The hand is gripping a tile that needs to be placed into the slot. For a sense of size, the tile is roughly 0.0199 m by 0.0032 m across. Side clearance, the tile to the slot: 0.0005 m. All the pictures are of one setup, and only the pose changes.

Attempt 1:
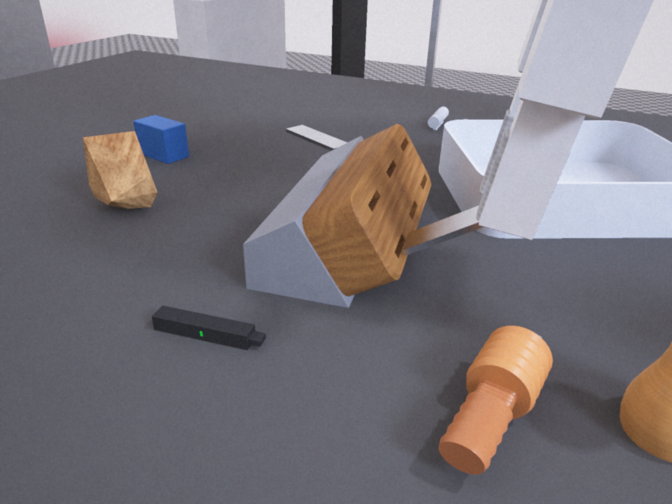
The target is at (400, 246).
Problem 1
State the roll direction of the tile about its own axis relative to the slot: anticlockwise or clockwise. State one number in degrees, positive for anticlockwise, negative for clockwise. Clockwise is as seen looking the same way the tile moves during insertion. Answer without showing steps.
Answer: 0
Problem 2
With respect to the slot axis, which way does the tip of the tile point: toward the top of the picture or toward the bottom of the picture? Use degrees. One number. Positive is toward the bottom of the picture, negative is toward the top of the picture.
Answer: 0
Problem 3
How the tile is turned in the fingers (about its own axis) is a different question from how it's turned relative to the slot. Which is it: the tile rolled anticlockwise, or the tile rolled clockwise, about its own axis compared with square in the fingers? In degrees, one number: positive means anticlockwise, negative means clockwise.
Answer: 0
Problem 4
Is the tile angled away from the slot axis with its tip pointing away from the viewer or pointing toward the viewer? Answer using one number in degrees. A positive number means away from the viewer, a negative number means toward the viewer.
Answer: 0
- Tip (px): (406, 244)

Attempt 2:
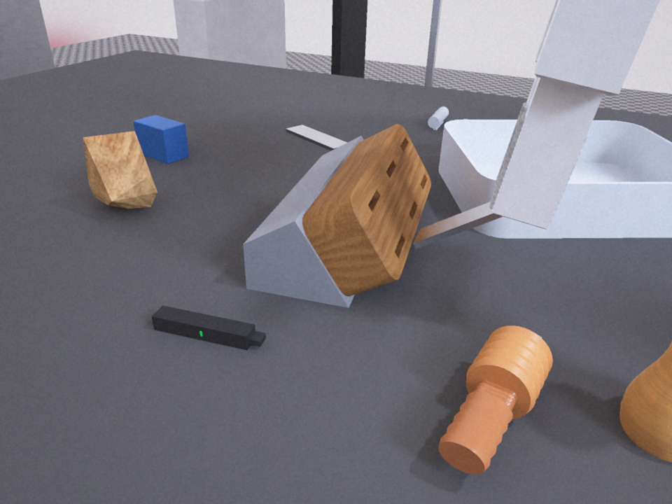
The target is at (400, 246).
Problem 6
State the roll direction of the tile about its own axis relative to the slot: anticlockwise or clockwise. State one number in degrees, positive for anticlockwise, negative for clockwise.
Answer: -6
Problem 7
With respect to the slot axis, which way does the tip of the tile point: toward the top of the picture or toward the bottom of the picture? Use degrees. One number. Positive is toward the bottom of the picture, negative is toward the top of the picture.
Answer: 0
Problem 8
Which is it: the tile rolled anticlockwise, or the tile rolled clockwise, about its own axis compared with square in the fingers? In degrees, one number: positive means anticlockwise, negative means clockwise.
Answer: 0
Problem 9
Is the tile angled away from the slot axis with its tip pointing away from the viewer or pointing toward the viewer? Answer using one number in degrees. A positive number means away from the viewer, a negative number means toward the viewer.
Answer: 0
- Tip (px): (417, 238)

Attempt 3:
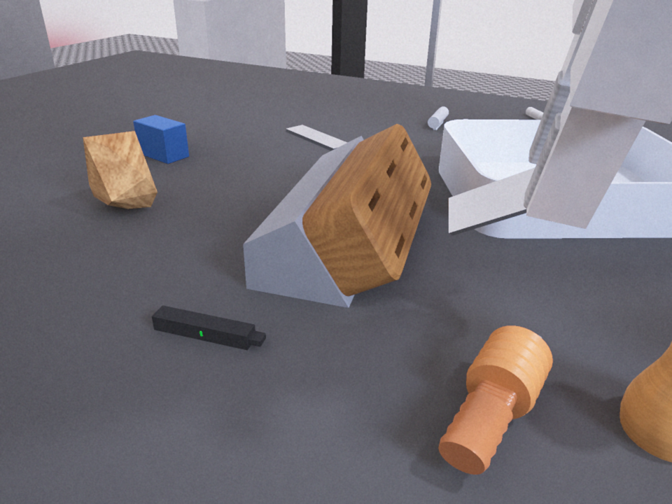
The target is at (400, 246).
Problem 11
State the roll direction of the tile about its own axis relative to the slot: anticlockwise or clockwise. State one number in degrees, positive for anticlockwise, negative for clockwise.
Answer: +33
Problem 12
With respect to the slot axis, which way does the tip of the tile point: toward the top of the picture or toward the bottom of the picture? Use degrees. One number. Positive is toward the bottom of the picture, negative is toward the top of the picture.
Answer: -3
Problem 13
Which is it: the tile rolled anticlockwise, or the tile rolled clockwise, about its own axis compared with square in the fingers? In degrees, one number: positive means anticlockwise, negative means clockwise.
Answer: +18
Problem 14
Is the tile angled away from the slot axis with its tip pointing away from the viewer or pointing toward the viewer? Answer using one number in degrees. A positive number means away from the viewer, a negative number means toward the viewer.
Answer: +11
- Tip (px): (450, 216)

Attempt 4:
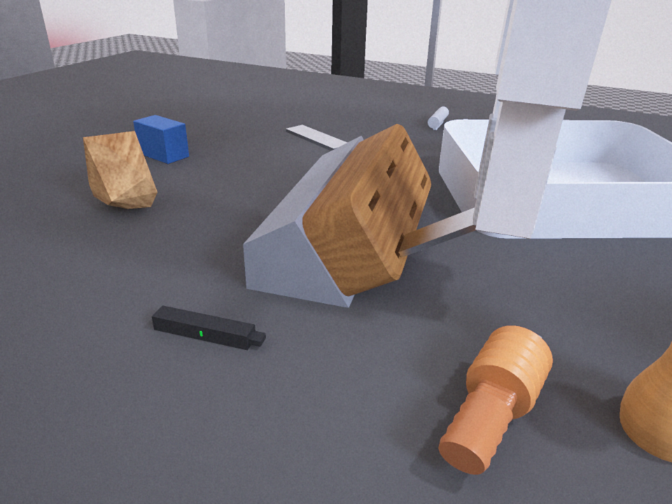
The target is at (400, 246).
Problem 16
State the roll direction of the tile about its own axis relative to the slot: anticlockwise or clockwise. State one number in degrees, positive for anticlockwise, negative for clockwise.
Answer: 0
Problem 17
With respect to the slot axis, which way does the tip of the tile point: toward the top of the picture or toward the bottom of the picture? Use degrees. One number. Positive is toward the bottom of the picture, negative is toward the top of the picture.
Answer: 0
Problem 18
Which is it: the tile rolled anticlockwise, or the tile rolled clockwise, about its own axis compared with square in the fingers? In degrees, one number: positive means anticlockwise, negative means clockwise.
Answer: 0
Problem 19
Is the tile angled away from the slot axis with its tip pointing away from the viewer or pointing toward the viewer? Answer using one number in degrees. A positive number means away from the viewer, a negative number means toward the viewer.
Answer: 0
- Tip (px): (403, 245)

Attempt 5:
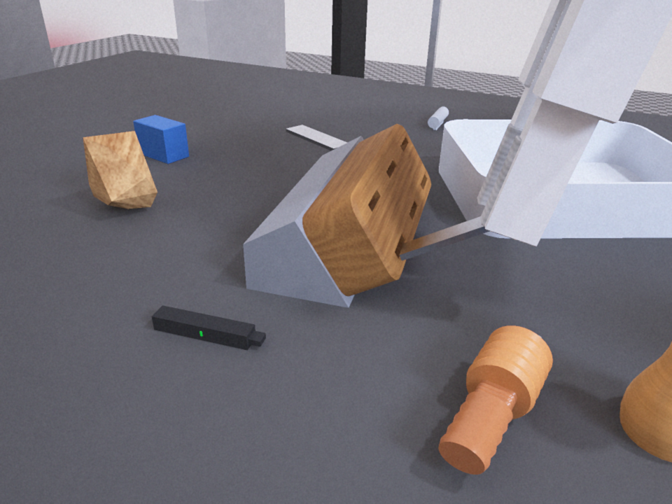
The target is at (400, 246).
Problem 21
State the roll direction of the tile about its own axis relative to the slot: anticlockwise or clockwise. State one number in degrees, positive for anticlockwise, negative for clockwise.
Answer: -9
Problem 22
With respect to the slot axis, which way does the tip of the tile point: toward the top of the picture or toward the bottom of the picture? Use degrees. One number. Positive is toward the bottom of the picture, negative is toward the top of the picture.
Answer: -1
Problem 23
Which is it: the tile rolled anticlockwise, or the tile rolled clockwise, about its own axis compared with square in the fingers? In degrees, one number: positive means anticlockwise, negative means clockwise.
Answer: -5
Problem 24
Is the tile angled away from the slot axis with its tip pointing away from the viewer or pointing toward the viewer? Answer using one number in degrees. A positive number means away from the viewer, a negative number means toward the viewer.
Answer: -9
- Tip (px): (402, 251)

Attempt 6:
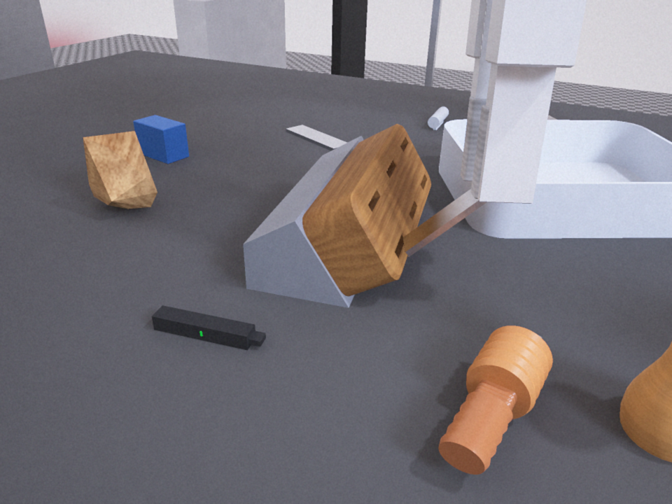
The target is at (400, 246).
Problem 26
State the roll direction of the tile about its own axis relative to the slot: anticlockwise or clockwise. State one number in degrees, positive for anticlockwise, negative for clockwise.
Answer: +2
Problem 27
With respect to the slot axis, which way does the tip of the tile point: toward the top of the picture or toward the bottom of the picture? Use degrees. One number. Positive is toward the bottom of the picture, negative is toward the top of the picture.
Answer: +15
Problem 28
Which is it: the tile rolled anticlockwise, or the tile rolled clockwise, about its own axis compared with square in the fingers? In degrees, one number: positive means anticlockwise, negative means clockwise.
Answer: 0
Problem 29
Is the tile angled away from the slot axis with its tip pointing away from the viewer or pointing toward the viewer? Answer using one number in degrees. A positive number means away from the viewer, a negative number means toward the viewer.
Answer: -10
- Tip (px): (405, 247)

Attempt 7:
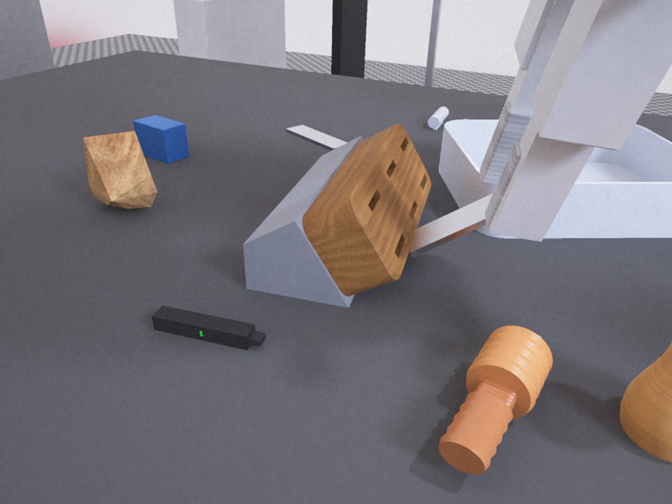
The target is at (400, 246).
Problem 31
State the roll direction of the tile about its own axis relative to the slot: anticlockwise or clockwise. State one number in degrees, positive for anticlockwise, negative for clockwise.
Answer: +8
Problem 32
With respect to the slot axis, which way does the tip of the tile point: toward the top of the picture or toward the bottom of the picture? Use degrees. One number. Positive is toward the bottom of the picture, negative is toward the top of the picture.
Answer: +4
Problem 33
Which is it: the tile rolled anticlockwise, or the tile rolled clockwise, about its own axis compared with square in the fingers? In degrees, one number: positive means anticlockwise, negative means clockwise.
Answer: -11
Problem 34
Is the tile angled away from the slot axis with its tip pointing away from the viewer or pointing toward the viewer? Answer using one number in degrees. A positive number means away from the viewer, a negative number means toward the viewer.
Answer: -10
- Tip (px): (410, 244)

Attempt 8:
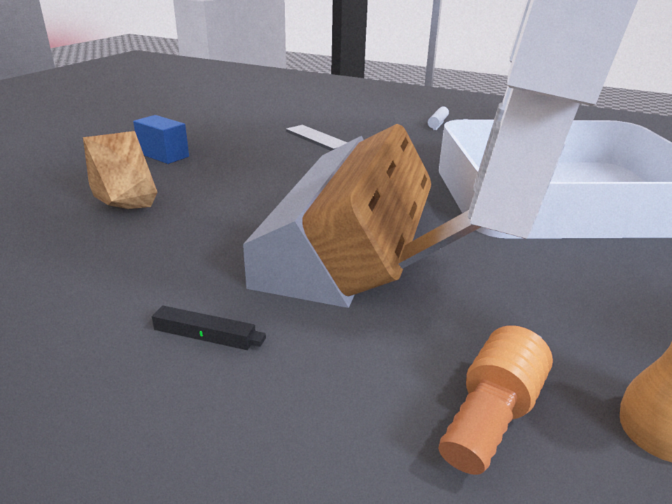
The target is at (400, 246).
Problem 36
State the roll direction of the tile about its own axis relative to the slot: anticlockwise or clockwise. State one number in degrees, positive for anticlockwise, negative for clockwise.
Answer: -1
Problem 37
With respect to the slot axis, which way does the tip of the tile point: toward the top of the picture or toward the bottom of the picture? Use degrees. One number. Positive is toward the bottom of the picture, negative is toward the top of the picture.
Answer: +8
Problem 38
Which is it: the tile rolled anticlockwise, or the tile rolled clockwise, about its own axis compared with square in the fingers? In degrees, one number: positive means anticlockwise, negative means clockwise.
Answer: 0
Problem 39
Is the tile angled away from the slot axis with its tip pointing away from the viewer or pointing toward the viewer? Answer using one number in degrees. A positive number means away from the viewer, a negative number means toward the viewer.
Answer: +2
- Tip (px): (403, 256)
